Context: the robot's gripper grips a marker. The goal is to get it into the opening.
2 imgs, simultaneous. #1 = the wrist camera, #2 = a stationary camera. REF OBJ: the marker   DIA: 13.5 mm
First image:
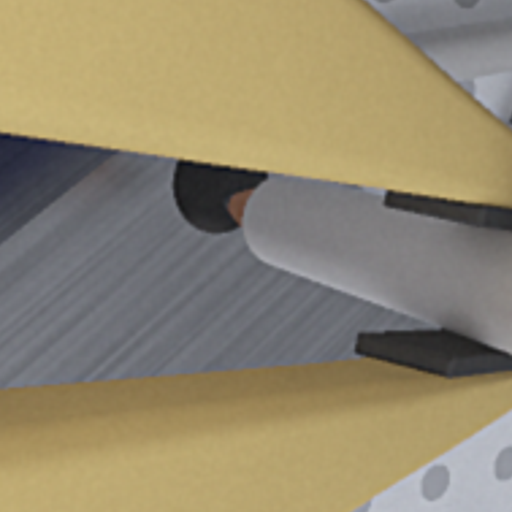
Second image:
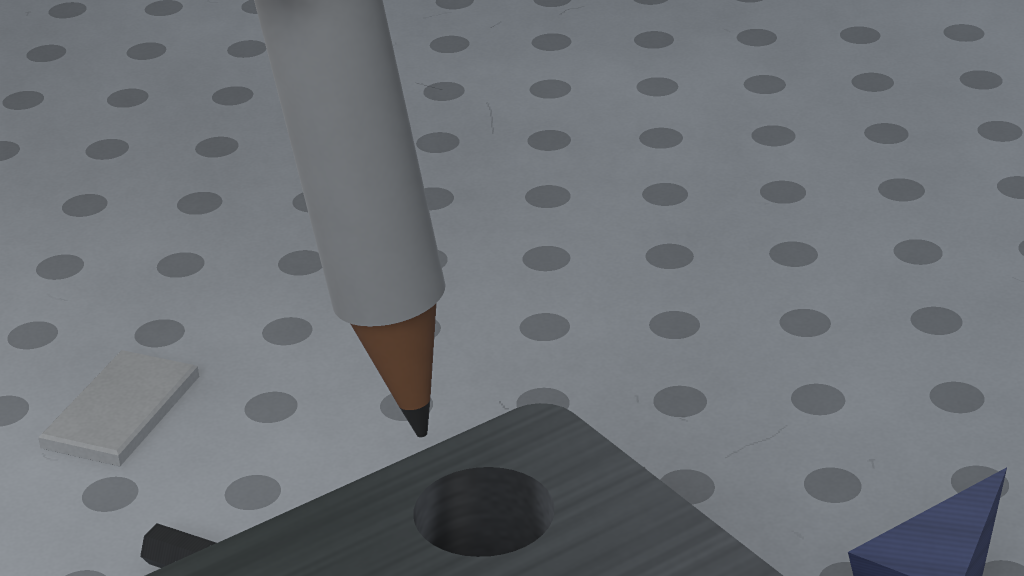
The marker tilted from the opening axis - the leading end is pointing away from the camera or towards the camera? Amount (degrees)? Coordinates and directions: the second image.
Towards, 3°

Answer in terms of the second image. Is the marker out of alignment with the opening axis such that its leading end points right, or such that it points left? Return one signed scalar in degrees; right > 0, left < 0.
8

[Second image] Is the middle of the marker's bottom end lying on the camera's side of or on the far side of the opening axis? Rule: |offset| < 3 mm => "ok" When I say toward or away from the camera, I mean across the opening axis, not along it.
ok

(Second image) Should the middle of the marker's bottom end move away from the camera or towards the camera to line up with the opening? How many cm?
0.0 cm

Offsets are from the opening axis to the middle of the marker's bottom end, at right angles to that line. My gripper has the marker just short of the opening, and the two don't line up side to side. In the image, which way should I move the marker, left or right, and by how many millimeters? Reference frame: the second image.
Right, 7 mm

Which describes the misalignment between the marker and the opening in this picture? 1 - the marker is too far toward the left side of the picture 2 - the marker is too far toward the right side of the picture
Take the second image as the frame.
1
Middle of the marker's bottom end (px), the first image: (227, 201)
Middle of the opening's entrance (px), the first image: (222, 180)
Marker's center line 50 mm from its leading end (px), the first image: (394, 253)
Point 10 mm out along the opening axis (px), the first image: (256, 189)
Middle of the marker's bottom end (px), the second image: (422, 434)
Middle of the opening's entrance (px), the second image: (483, 510)
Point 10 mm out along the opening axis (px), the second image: (480, 447)
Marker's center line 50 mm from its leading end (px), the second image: (334, 64)
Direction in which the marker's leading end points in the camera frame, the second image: [0.17, 0.85, 0.50]
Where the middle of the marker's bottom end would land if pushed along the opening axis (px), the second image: (428, 516)
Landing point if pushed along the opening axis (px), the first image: (183, 189)

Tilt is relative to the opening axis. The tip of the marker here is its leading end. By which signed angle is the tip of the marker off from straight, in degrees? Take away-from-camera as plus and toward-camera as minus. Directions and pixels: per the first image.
+8°
